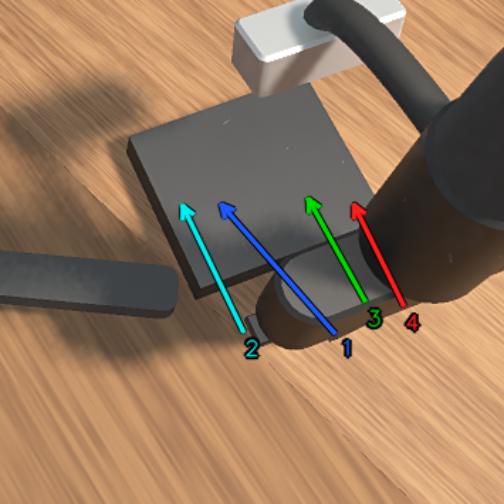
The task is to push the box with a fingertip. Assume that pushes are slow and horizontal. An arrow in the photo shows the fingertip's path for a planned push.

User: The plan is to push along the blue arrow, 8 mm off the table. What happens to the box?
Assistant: It slides, and turns clockwise by about 15° (seen from above).
